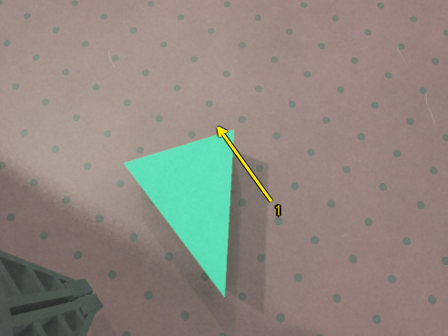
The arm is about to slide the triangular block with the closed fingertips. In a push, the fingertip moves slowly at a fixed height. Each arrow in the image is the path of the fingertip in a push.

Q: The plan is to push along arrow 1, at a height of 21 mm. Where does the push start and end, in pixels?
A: From (270, 200) to (218, 128)

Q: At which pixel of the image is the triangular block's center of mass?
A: (196, 198)

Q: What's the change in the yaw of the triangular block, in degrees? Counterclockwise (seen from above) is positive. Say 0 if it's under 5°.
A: 17
